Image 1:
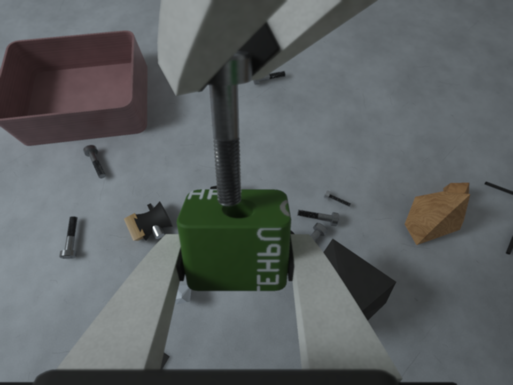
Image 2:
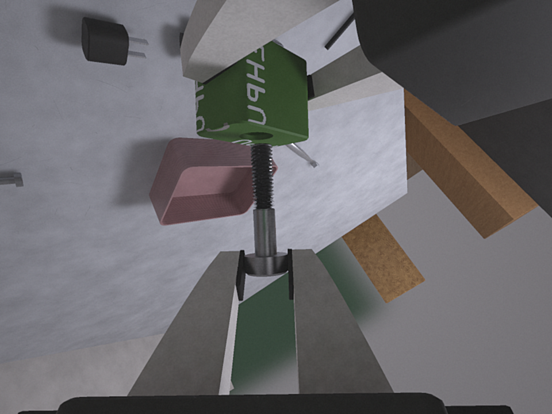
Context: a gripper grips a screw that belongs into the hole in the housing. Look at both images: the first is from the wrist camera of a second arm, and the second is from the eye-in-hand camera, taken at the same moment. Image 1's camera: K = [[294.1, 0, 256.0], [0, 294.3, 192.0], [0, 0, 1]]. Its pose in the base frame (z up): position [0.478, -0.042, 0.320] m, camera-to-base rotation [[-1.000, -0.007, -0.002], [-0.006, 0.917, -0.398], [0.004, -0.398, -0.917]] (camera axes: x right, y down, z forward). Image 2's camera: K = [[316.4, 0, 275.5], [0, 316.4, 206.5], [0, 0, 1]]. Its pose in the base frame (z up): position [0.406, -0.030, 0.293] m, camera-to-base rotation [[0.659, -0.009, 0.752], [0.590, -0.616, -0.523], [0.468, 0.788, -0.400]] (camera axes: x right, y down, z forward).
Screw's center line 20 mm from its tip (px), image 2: (263, 202)
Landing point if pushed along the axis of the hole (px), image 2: (260, 138)
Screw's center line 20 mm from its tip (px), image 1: (226, 144)
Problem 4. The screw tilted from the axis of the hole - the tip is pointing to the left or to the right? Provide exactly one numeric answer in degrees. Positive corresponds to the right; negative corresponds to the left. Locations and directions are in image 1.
0
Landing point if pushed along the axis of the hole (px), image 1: (230, 206)
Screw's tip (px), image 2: (261, 145)
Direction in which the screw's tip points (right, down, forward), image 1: [0.00, 0.85, 0.52]
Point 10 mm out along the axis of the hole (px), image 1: (238, 182)
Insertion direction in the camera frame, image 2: [-0.03, -1.00, 0.01]
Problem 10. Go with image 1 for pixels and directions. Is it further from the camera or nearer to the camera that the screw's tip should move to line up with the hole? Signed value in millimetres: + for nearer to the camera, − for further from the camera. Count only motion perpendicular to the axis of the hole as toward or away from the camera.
+1.1
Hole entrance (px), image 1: (239, 208)
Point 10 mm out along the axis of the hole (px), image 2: (257, 165)
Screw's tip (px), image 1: (229, 200)
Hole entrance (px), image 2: (256, 136)
